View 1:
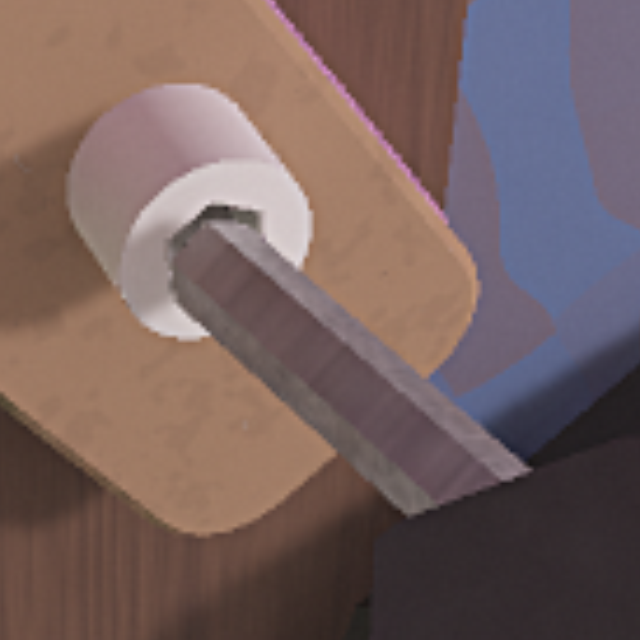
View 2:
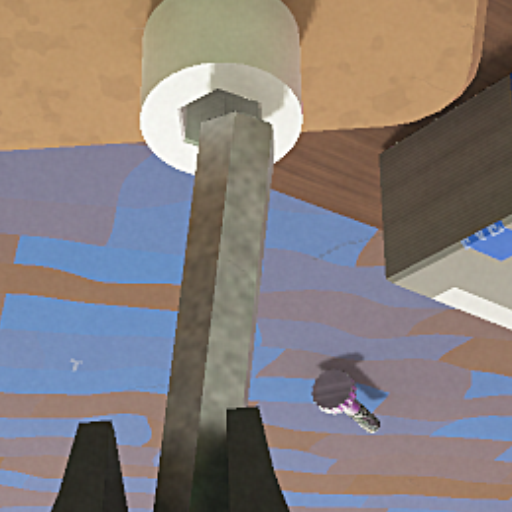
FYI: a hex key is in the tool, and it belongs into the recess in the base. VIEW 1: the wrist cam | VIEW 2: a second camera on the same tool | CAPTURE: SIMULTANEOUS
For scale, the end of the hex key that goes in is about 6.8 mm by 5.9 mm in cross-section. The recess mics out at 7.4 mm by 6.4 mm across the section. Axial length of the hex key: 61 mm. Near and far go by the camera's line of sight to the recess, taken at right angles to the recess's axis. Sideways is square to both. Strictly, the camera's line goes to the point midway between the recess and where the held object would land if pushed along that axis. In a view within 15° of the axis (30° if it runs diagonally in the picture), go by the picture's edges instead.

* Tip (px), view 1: x=207, y=260
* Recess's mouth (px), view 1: x=216, y=251
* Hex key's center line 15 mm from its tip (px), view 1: x=348, y=386
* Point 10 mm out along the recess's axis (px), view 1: x=281, y=342
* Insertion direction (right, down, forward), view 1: [-0.45, -0.70, 0.55]
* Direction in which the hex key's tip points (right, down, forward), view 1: [-0.62, -0.63, 0.47]
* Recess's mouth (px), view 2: x=221, y=122
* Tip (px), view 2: x=239, y=131
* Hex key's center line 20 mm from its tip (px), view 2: x=213, y=350
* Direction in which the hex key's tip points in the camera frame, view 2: [0.11, -0.95, 0.29]
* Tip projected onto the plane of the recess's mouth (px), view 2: x=238, y=116
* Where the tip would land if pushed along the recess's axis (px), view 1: x=196, y=245
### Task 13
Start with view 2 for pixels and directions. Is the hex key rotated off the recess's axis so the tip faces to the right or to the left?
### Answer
Right
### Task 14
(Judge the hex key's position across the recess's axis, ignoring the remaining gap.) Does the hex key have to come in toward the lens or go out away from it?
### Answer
out
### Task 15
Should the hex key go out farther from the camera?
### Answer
Yes
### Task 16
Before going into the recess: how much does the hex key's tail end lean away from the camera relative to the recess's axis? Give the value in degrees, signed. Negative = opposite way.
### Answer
10
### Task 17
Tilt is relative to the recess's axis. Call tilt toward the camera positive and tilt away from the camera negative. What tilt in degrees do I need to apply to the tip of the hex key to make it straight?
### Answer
-10°
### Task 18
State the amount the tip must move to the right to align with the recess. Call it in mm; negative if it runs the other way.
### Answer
-1
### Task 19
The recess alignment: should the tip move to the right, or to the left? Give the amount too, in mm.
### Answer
1 mm left
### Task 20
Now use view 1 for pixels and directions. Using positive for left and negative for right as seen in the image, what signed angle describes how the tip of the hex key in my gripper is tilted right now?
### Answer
10°
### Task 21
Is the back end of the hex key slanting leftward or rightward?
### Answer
It slants rightward.
